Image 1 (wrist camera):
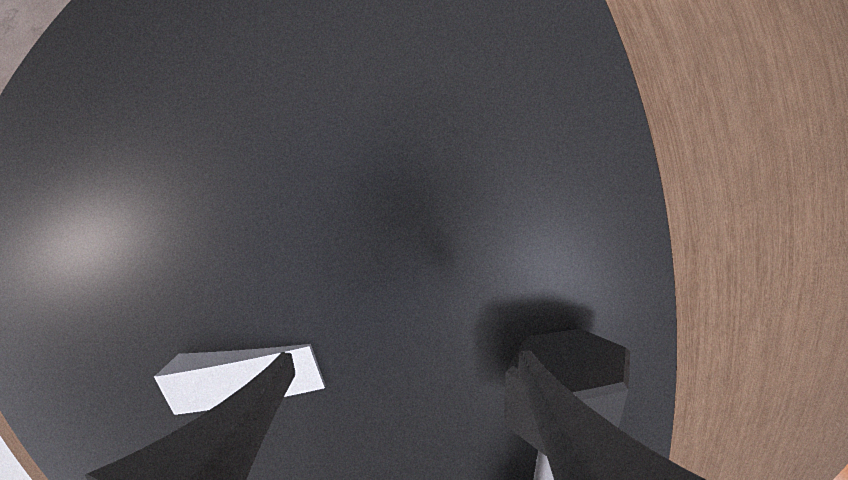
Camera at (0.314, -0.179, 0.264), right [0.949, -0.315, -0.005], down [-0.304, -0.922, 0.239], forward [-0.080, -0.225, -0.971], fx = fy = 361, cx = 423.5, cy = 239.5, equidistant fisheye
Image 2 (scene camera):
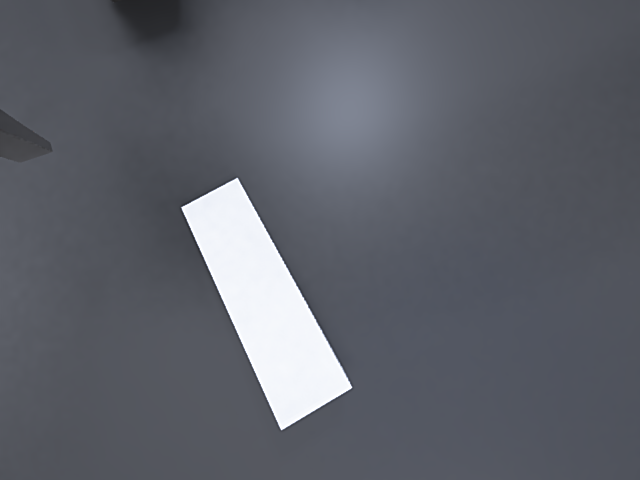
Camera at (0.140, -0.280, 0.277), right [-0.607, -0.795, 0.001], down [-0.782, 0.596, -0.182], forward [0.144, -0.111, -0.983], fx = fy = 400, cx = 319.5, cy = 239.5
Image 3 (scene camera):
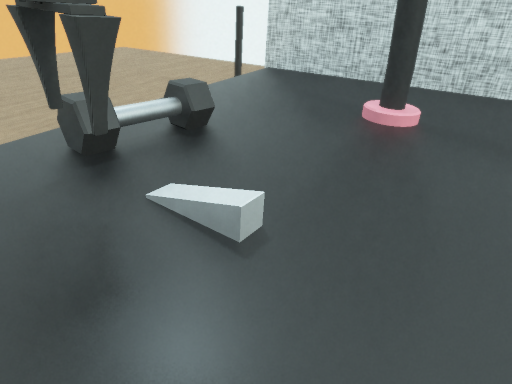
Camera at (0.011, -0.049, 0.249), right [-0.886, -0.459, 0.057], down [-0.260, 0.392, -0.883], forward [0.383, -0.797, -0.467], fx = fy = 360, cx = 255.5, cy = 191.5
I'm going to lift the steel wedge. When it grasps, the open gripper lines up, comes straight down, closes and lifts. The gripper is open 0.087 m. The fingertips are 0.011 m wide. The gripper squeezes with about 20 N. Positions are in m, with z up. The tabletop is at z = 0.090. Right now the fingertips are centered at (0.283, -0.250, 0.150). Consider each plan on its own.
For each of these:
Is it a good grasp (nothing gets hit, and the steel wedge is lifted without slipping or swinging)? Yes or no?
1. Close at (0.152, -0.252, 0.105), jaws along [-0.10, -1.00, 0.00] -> Yes
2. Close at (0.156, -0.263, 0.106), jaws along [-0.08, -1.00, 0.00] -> Yes
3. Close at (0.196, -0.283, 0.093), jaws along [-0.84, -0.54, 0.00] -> No
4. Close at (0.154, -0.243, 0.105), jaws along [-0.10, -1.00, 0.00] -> Yes
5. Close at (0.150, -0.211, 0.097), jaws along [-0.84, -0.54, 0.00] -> No
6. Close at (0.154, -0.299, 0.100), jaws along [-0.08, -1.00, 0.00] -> No
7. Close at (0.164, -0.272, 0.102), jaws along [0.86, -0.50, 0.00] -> No
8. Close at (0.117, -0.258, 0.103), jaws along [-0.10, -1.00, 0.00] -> Yes
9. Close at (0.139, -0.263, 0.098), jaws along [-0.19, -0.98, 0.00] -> Yes
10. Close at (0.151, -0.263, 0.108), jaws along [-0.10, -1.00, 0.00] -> Yes
